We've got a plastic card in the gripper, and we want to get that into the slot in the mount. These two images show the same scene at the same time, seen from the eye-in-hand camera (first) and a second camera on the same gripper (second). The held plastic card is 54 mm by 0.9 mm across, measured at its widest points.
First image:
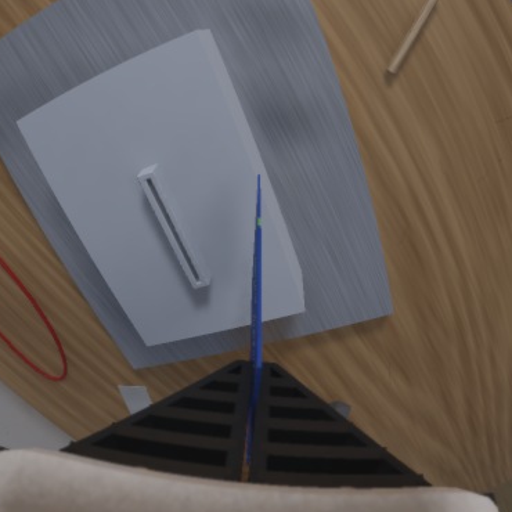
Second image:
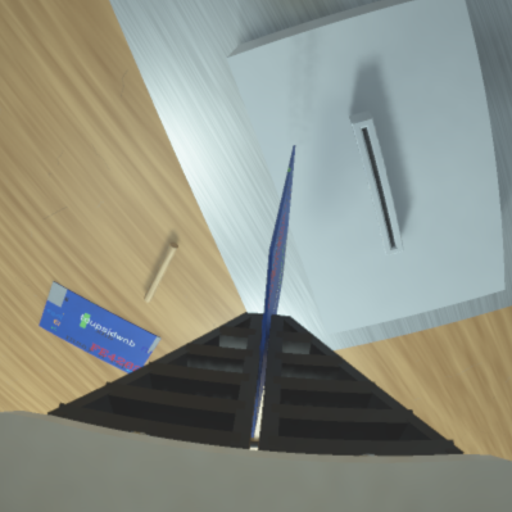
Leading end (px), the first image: (255, 233)
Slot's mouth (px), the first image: (174, 234)
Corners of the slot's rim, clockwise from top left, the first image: (146, 181), (150, 180), (200, 281), (196, 282)
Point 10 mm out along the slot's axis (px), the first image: (169, 245)
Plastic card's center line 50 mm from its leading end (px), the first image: (254, 325)
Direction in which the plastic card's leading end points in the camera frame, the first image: [0.07, -0.63, 0.77]
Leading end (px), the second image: (288, 213)
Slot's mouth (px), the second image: (381, 191)
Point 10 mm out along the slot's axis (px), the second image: (384, 203)
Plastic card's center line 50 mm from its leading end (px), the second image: (276, 278)
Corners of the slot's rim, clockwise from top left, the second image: (361, 129), (367, 128), (396, 246), (391, 247)
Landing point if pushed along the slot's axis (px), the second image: (289, 202)
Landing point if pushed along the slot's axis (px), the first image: (256, 222)

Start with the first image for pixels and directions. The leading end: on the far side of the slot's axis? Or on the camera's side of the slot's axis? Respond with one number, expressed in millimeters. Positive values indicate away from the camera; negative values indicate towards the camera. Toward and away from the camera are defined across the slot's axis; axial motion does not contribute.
-16

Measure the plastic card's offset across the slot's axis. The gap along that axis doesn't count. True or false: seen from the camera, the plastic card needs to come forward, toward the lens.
False

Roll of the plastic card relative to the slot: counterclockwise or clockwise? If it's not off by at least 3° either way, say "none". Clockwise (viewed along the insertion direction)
Clockwise

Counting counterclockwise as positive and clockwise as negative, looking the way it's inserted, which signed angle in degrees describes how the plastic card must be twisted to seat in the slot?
22°

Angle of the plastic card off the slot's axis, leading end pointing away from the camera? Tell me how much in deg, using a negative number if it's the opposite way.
-6

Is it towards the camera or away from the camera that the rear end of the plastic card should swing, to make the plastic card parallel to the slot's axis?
Towards

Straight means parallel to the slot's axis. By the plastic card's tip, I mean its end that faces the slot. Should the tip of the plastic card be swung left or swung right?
It should be swung right.

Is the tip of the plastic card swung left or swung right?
It's swung left.

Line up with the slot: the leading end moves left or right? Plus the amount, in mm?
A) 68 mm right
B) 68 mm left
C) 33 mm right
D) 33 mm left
D

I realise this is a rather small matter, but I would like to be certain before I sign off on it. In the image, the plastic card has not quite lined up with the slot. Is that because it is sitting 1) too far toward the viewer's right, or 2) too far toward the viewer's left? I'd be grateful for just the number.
1

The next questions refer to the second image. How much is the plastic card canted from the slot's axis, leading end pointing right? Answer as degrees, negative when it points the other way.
1
